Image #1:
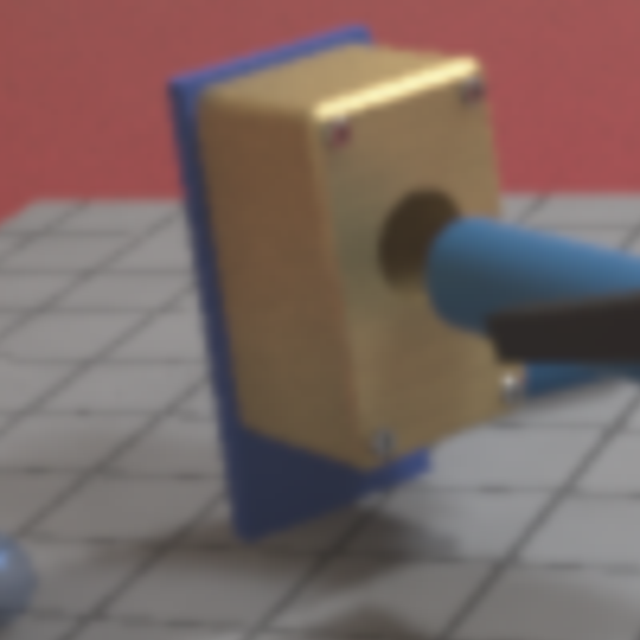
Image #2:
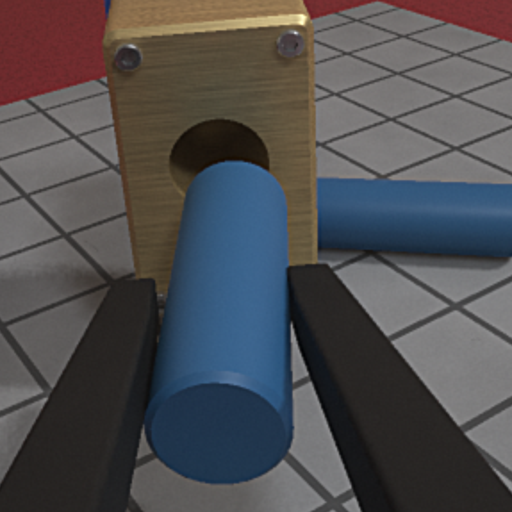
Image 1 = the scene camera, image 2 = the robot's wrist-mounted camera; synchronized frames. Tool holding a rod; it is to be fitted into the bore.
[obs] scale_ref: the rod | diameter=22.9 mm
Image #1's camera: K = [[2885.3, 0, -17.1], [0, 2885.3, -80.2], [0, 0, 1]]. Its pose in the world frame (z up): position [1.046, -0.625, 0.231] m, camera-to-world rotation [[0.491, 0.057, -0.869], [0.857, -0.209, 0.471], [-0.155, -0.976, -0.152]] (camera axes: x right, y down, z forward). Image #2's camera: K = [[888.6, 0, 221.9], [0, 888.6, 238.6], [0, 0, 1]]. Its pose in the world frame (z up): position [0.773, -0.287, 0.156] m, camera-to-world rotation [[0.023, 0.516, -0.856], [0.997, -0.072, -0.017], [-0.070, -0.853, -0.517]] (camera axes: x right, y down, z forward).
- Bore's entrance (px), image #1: (423, 245)
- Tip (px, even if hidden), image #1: (469, 273)
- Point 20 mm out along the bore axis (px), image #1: (489, 260)
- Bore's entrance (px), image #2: (219, 165)
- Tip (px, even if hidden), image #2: (235, 205)
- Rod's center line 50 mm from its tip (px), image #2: (225, 338)
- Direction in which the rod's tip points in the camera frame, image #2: [0.05, -0.50, 0.86]
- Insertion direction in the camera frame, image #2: [-0.05, -0.51, 0.86]
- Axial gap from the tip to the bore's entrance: 10 mm
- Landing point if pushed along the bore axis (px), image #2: (232, 184)
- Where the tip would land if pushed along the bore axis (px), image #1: (437, 265)

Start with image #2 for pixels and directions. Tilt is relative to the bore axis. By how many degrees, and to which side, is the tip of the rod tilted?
5.4° to the right

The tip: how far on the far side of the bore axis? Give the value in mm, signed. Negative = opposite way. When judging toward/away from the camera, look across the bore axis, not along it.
+5

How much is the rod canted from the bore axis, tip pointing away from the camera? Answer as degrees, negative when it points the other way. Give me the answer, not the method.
+1.5

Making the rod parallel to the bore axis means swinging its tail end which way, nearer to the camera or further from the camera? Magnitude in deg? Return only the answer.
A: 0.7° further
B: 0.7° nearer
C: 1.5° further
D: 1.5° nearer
C
